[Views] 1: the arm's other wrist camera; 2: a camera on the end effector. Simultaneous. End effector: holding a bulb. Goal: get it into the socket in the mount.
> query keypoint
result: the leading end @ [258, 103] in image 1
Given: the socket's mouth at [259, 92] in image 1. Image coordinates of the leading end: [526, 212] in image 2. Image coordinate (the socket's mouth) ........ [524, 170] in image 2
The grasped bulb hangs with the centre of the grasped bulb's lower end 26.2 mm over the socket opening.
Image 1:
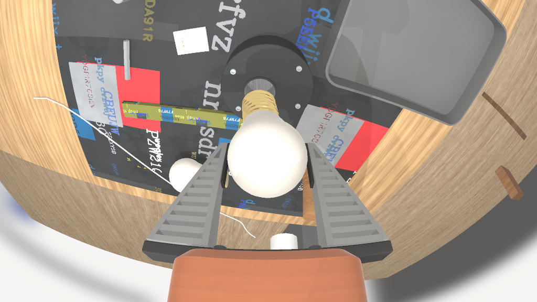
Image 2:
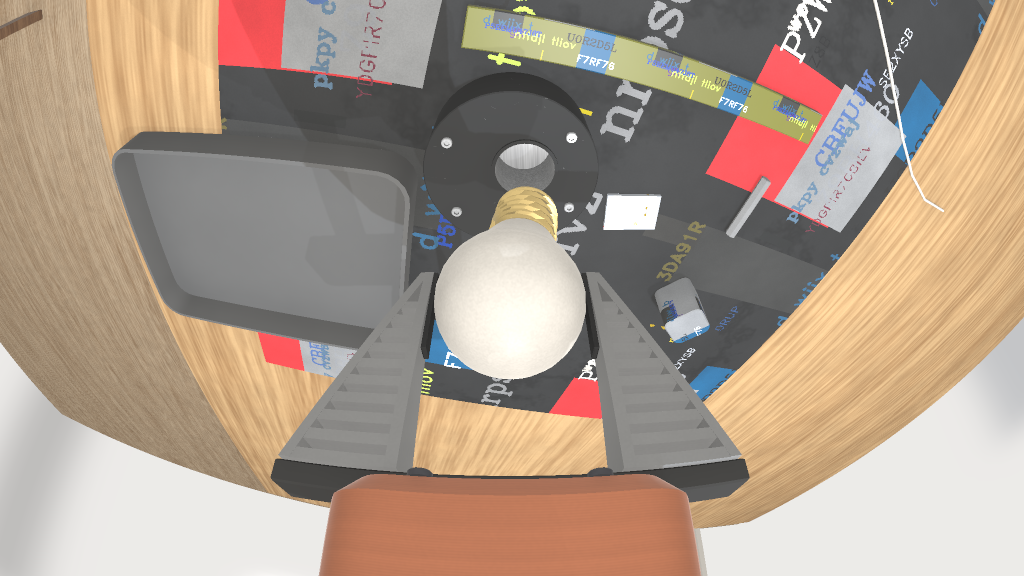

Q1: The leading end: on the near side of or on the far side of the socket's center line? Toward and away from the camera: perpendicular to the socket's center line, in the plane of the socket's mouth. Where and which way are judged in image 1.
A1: near side

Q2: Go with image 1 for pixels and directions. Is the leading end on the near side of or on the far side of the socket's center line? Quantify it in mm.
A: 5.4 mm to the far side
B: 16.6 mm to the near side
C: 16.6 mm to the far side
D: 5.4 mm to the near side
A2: D

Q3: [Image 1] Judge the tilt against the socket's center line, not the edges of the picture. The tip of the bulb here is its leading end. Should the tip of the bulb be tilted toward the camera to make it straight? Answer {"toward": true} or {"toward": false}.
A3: {"toward": false}

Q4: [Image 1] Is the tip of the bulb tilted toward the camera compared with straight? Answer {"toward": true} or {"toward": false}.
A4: {"toward": true}

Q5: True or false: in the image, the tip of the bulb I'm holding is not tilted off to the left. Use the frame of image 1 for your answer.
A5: False

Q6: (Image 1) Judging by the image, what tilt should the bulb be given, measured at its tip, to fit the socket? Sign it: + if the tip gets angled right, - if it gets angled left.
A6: 7°
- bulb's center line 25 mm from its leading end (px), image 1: [261, 124]
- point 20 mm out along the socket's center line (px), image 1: [259, 104]
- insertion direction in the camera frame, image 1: [0.00, -0.70, 0.72]
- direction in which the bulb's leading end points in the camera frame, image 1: [-0.12, -0.74, 0.66]
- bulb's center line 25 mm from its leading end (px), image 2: [520, 247]
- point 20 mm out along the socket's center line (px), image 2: [526, 193]
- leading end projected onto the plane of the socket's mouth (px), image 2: [525, 180]
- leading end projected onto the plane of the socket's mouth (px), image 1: [259, 87]
